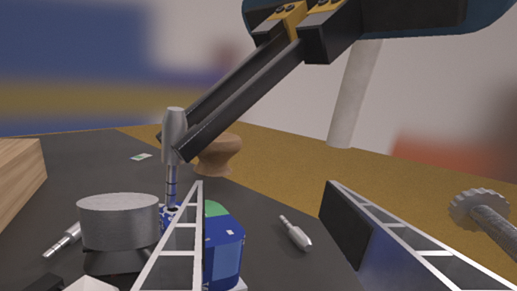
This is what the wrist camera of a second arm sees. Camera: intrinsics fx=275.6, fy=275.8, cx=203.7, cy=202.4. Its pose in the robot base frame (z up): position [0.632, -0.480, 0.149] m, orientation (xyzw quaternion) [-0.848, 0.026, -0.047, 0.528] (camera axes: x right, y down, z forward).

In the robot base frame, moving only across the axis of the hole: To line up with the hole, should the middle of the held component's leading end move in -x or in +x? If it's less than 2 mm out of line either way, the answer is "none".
none
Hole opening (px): (172, 209)
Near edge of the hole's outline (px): (172, 212)
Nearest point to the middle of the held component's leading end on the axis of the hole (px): (172, 207)
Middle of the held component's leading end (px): (170, 206)
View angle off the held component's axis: 57°
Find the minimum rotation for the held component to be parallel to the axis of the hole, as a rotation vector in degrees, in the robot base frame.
[-6, -3, 0]
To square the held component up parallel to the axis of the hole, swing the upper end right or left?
Left
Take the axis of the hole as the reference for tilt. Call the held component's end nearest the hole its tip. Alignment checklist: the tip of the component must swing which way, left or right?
right
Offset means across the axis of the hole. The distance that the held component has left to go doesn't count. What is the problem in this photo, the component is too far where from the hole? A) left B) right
A
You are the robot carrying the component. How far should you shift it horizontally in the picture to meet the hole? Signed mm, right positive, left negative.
+1.4 mm
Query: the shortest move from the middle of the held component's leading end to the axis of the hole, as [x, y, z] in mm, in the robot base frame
[1.4, -1.5, 0.0]
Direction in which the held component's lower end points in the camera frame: [-0.11, 0.84, 0.52]
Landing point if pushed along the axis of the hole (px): (170, 208)
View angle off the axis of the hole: 62°
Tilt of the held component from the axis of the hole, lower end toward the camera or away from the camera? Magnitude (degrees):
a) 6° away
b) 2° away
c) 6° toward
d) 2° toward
a
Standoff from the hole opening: 1.3 mm
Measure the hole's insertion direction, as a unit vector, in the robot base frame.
[0.00, 0.00, -1.00]
